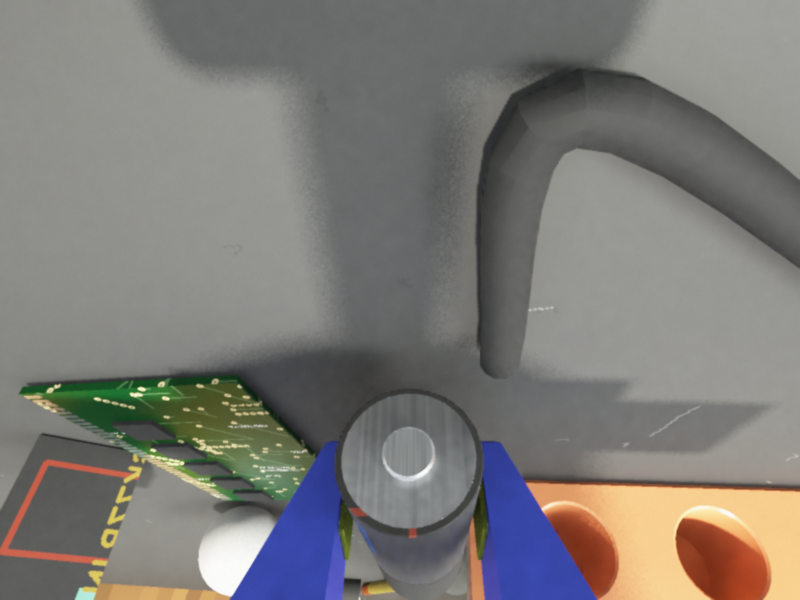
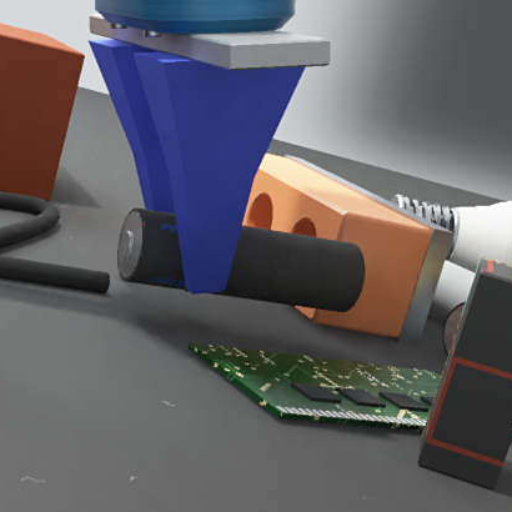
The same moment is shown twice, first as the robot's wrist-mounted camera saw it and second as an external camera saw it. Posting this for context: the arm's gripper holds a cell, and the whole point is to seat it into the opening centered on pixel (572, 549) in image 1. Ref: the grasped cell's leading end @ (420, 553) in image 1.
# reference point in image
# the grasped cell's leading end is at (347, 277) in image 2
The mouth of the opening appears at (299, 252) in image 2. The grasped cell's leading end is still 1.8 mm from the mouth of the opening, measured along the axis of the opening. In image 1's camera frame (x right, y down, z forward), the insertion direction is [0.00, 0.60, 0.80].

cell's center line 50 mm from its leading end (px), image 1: (413, 496)
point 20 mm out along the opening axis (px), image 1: (596, 534)
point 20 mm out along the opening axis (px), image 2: (244, 241)
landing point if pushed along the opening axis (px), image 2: (352, 278)
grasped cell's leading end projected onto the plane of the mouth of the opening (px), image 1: (420, 554)

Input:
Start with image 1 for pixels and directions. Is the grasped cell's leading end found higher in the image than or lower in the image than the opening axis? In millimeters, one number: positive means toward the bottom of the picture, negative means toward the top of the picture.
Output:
+1.2

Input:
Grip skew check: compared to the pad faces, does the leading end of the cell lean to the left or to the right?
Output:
right

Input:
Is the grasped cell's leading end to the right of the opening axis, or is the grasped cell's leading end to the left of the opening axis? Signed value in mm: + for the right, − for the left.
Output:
-39.8

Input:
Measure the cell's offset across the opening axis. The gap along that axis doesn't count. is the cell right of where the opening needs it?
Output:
no

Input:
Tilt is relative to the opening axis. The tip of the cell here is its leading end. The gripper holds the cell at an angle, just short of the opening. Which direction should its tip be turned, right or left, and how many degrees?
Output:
Left, 2.0 degrees

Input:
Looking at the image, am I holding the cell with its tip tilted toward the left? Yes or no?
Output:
No

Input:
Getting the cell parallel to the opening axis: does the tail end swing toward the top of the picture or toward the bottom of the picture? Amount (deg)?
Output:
down, 1.9°

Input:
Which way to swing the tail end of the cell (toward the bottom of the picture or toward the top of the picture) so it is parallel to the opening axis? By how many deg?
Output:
down, 1.9°
